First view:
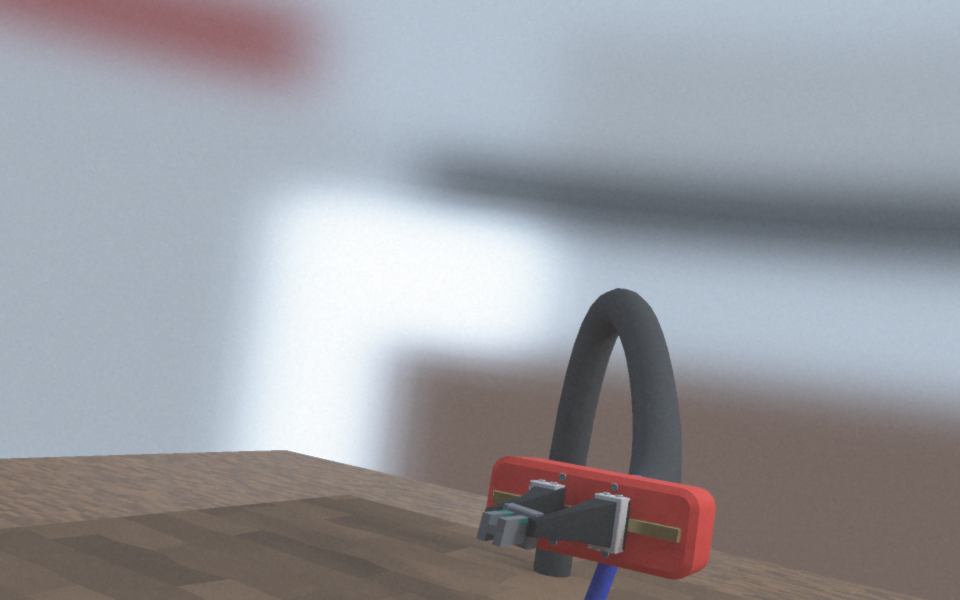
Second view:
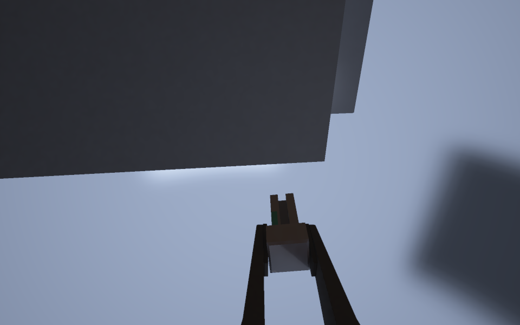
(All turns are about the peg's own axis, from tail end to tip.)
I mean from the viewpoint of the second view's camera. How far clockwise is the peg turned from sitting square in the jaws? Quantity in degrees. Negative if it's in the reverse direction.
-6

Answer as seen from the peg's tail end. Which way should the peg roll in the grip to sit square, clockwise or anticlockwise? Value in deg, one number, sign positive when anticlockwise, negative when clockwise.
-6
